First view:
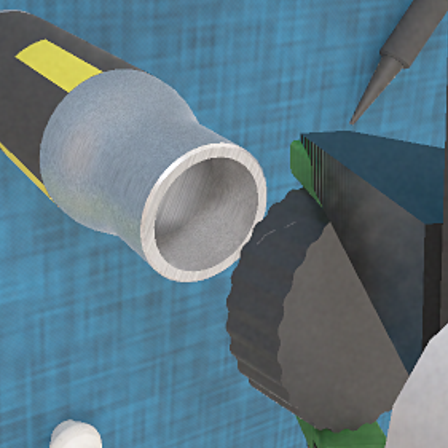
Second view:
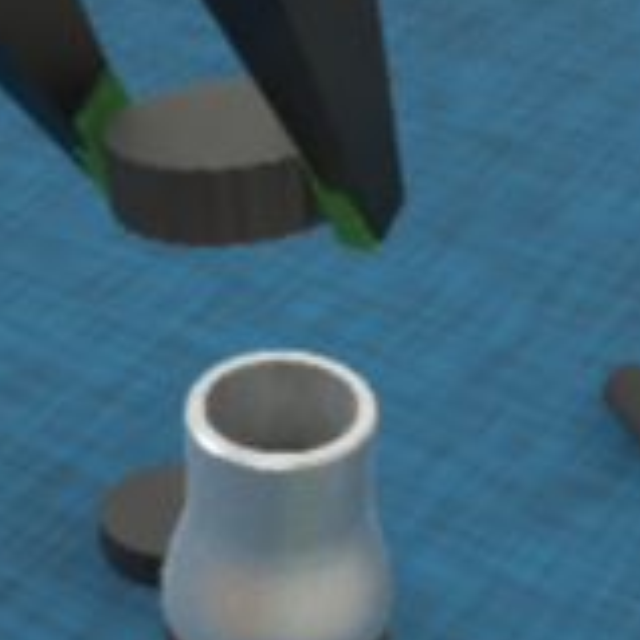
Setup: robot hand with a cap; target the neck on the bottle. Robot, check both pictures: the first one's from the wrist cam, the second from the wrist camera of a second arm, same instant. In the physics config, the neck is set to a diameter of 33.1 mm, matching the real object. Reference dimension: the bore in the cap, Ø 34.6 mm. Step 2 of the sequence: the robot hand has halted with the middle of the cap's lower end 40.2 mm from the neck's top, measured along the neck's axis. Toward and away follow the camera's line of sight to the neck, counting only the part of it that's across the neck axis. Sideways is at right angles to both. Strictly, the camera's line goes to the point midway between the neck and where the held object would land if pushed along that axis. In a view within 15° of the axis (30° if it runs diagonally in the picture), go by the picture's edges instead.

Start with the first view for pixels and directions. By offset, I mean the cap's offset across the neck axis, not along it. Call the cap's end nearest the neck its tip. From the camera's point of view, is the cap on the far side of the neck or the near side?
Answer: The near side
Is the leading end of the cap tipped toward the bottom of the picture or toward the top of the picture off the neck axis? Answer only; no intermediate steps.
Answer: Down
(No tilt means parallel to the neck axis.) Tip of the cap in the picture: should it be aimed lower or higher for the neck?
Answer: higher
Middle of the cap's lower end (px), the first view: (314, 289)
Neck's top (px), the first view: (207, 215)
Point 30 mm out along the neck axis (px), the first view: (298, 281)
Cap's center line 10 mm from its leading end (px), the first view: (361, 310)
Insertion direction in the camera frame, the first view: [-0.44, -0.29, 0.85]
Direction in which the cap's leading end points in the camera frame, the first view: [-0.50, -0.14, 0.86]
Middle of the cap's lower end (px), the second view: (234, 196)
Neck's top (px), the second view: (281, 405)
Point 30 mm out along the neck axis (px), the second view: (284, 249)
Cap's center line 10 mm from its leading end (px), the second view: (228, 131)
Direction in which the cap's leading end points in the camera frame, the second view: [0.09, 0.78, 0.62]
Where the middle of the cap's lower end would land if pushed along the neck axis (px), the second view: (234, 411)
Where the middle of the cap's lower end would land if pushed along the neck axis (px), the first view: (186, 196)
